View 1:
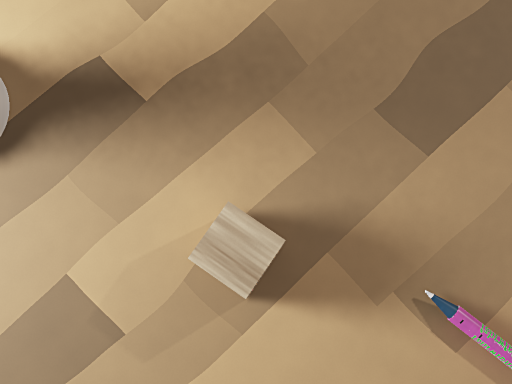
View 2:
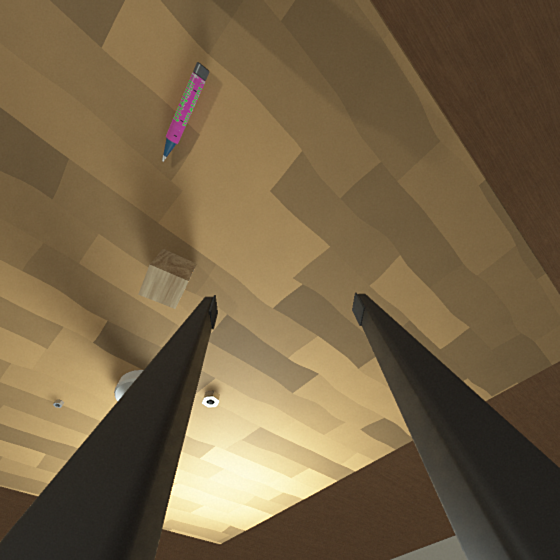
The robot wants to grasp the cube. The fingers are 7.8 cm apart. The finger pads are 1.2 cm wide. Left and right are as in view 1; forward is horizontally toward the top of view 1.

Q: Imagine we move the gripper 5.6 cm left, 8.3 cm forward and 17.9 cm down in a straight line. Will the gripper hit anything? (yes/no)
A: yes
